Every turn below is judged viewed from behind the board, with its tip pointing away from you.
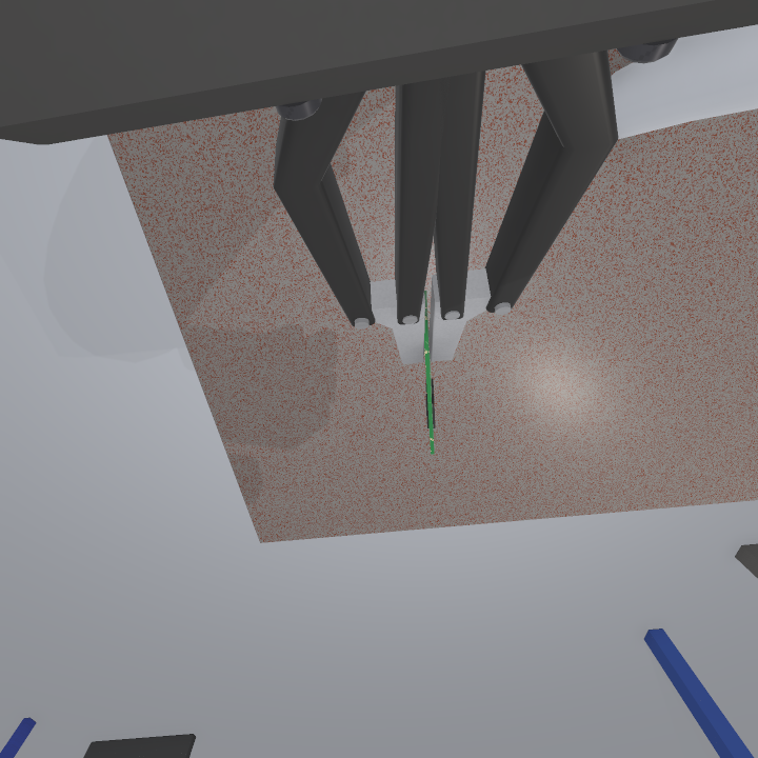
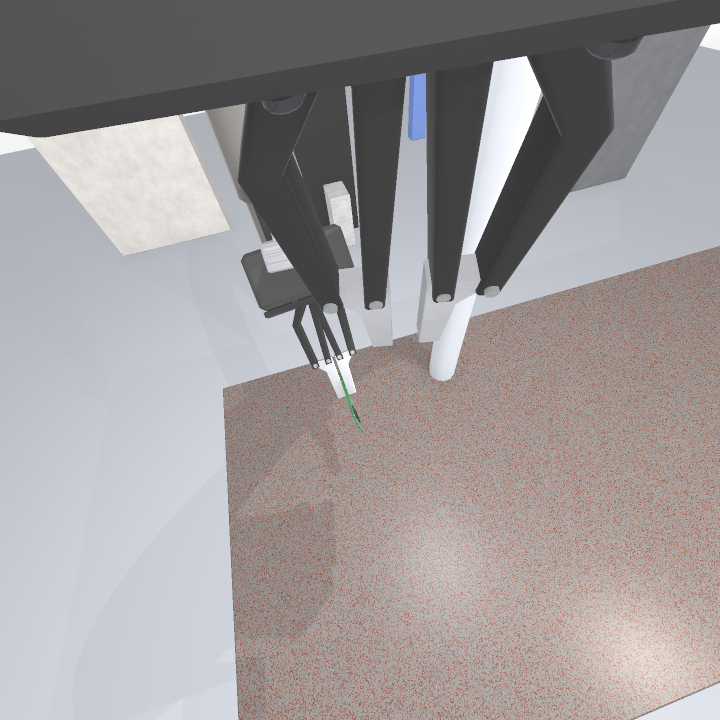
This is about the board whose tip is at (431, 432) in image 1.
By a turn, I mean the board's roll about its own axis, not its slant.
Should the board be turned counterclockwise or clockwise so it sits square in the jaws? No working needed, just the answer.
counterclockwise
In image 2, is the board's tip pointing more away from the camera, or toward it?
toward
